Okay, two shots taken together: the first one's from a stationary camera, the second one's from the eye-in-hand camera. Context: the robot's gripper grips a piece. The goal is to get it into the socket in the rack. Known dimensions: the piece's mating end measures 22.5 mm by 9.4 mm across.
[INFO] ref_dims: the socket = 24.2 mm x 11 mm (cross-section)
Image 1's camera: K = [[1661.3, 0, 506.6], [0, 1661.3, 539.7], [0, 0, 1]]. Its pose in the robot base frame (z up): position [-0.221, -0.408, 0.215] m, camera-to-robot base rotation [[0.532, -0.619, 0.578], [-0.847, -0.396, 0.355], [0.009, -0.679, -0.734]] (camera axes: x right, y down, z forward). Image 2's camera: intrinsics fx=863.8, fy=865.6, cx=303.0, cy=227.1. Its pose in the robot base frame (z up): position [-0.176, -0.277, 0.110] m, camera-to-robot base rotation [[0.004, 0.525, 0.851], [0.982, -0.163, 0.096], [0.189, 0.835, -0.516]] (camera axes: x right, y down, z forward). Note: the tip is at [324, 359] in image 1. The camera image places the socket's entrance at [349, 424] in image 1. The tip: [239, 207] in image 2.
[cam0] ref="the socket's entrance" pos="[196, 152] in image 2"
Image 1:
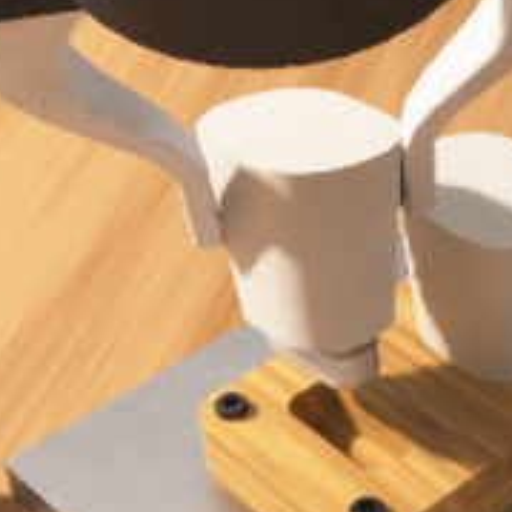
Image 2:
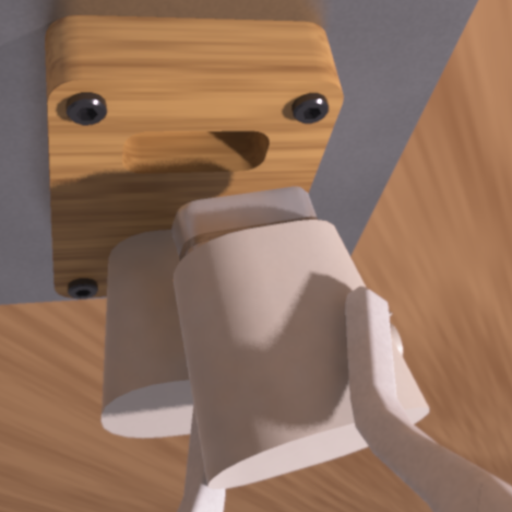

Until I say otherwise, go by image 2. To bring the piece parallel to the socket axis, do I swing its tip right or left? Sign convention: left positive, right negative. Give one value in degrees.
-8
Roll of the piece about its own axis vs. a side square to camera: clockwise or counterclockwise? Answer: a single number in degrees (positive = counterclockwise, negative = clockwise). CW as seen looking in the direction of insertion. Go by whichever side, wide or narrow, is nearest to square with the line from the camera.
-23
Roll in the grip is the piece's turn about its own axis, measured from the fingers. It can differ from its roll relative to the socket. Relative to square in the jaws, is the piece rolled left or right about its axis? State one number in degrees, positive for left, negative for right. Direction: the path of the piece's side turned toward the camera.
30
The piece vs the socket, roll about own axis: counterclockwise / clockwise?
Clockwise
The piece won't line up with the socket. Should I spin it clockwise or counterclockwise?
Spin it 4° counterclockwise.
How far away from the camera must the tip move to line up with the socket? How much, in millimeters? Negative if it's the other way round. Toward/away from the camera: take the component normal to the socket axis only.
-1.3
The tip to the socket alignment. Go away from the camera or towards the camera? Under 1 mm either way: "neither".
Towards
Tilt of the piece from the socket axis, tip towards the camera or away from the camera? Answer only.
Towards
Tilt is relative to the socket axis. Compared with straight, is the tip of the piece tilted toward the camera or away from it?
The tip is tilted 8° toward the camera.
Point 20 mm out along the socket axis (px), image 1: [342, 333]
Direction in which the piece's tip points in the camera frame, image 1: [0.03, 0.80, 0.59]
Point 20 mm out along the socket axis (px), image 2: [213, 255]
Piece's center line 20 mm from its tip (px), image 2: [277, 320]
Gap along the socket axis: 11.2 mm
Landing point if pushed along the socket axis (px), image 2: [229, 152]
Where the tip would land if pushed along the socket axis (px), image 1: [328, 408]
